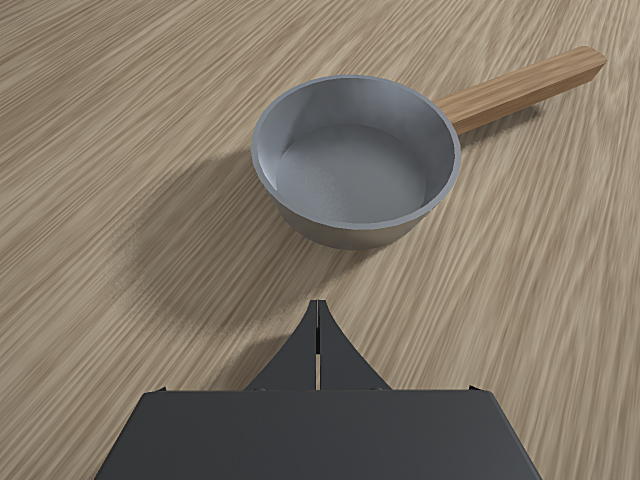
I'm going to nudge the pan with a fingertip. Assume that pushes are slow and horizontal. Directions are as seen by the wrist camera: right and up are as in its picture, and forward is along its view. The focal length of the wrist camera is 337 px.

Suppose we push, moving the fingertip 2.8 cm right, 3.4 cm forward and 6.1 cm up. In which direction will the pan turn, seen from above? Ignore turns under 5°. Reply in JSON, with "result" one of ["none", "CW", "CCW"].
{"result": "none"}

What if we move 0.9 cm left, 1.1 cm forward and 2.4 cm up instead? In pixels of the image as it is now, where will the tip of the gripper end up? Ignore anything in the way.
[301, 262]

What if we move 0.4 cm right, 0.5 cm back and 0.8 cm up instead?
[325, 296]
